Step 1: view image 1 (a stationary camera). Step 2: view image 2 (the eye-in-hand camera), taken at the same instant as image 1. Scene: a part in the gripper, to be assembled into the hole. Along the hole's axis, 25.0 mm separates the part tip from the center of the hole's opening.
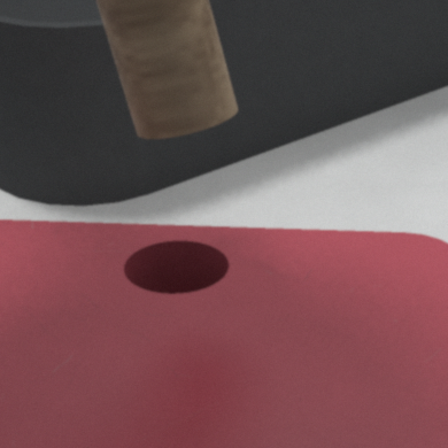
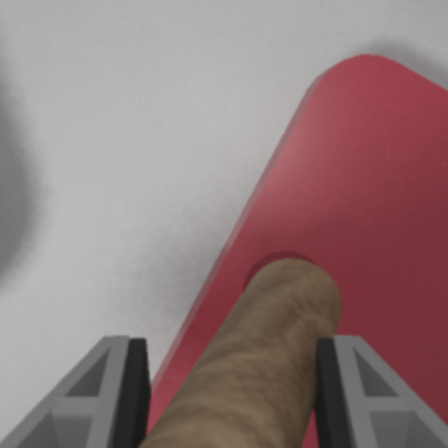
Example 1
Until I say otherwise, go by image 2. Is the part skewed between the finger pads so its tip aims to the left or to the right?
right
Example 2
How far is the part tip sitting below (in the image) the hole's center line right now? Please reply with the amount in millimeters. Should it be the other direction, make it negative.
-4
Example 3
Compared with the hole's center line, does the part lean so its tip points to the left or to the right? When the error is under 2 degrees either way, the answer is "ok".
right
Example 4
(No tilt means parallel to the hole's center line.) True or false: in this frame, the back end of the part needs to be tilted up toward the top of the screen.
True
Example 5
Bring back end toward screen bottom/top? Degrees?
Toward screen top, 8°
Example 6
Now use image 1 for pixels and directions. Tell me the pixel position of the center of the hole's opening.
[176, 266]
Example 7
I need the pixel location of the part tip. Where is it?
[187, 121]
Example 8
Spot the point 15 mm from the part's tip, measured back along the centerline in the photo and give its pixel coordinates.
[159, 24]
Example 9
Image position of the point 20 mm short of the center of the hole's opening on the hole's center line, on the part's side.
[168, 155]
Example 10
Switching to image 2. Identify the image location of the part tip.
[293, 304]
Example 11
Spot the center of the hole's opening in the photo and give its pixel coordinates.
[285, 293]
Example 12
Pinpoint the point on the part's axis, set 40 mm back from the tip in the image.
[234, 427]
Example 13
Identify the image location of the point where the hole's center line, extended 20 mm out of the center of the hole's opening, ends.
[293, 319]
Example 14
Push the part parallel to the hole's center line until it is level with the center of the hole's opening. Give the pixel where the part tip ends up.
[283, 275]
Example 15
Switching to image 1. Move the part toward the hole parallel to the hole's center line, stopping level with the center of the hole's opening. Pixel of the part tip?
[196, 260]
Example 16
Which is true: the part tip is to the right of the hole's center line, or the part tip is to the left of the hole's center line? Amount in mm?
right, 3 mm
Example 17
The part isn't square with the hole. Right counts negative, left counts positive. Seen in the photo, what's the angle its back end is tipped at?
12°
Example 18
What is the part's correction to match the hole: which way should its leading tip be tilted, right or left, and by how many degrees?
Left, 12 degrees
